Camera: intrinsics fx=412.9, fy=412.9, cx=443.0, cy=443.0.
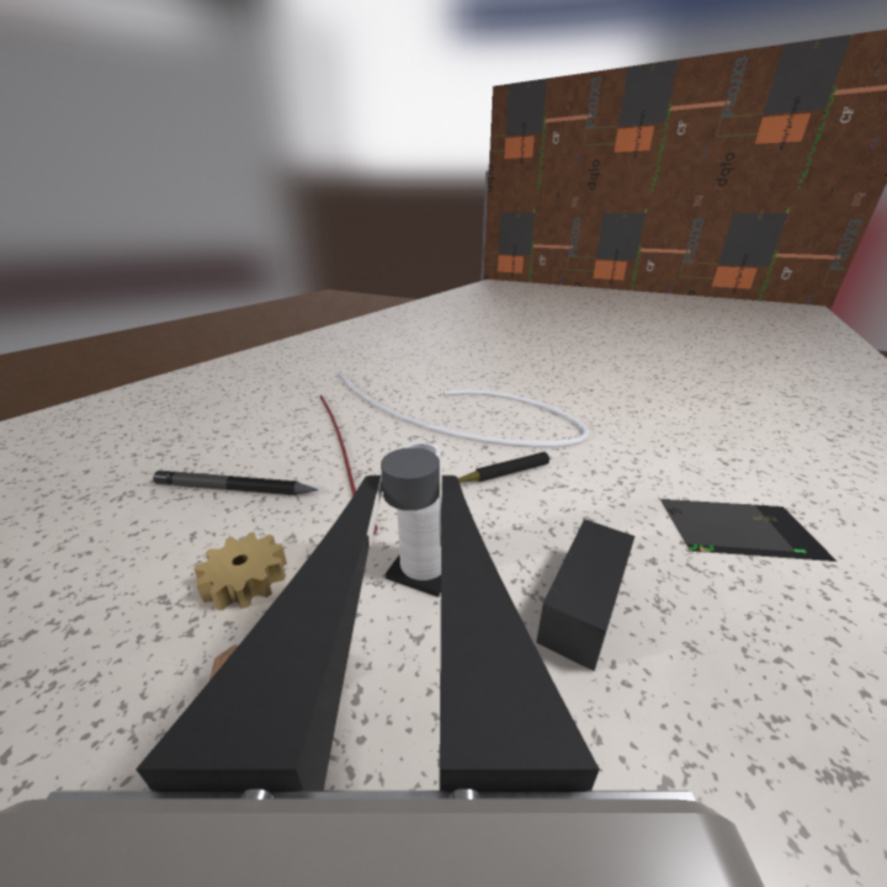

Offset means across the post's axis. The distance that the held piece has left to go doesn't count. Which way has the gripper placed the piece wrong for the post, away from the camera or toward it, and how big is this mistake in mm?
Toward the camera, 38.0 mm.

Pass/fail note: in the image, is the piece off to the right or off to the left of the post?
Off to the left

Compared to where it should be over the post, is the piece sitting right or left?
left
